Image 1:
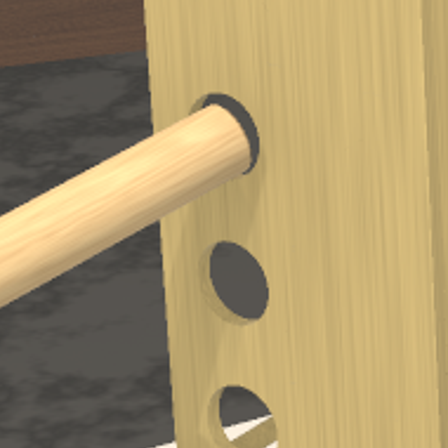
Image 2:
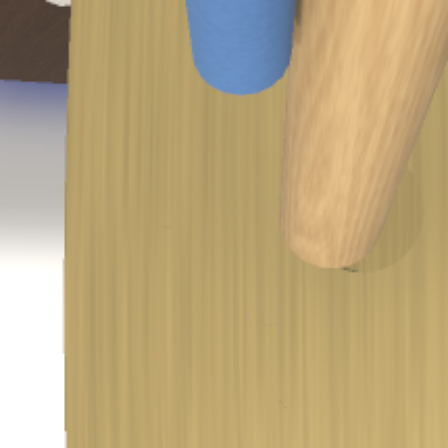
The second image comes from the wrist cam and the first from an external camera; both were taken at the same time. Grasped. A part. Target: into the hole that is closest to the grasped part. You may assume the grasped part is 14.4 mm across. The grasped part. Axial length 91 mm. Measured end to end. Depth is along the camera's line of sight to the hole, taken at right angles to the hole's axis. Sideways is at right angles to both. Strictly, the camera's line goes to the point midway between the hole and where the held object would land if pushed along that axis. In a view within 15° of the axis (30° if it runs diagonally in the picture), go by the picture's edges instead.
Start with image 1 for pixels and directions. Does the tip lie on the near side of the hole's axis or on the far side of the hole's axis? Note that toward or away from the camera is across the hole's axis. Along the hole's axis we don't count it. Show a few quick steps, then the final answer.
Image 1: tip at [230, 136], hole at [223, 136]
Image 2: tip at [330, 219], hole at [362, 210]
Let g be the gap along the axis, d the offset away from image 1's camera, and s the offset downward in image 1
s ≈ 0.7 mm
In image 1 it looks -1.3 mm out along the axis: 0.69 g + 0.73 d = -1.3
In image 2 it looks 4.1 mm out along the axis: 0.23 g - 0.74 d + 0.64 s = 4.1
Solving: g = 2.5 mm, d = -4.2 mm
Answer: near side
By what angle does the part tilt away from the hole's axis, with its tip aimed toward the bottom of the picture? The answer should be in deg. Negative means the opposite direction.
-4
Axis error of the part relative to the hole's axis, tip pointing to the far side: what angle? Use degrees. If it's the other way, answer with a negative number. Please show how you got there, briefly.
If it were straight, the part would be seen about 43° from end-on
It's seen about 65° from end-on
Its back end leans 65 - 43 = 22° to the far side, so its tip points to the near side
Answer: -22
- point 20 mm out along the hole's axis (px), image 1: [154, 167]
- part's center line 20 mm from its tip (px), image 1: [143, 183]
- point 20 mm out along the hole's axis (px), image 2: [327, 202]
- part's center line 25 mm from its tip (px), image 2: [343, 161]
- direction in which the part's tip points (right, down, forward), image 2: [-0.08, 0.34, 0.94]
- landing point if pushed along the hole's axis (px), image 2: [335, 220]
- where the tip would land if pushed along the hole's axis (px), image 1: [239, 132]
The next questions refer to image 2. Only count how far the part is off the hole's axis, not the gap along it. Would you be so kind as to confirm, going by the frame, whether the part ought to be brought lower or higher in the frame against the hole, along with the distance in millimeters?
Higher, 1.4 mm
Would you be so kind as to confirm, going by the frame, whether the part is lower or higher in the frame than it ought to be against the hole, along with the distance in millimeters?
Lower, 1.4 mm
